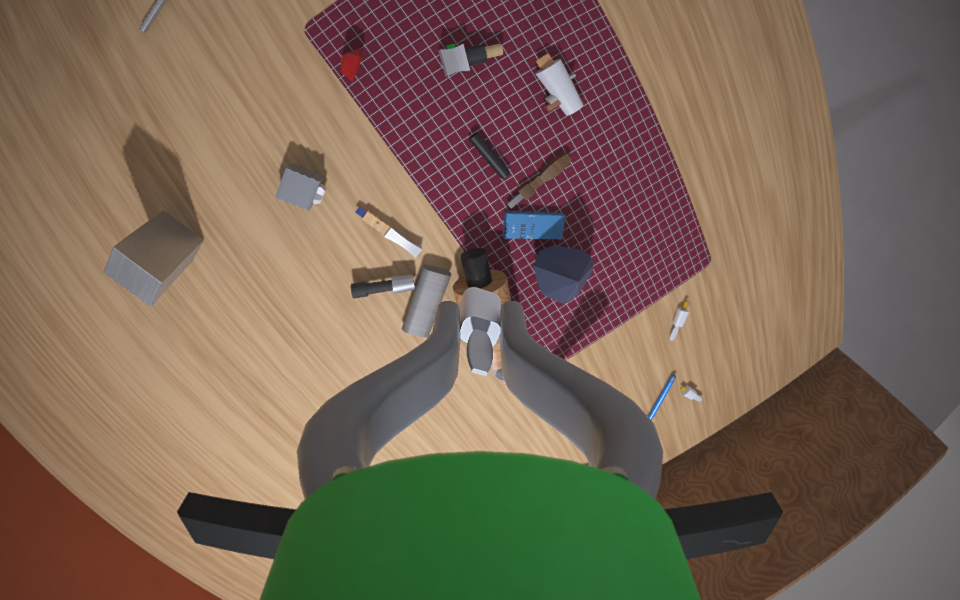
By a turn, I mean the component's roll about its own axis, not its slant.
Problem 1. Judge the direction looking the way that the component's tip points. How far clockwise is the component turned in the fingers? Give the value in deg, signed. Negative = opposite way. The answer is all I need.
+18
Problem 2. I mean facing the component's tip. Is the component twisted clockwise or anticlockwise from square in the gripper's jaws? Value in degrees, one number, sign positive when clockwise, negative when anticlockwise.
-18
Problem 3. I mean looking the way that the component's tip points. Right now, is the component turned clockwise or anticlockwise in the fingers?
Clockwise
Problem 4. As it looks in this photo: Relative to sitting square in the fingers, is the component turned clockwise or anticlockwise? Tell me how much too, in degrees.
Clockwise, 18 deg
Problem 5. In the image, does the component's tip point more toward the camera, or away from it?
Away
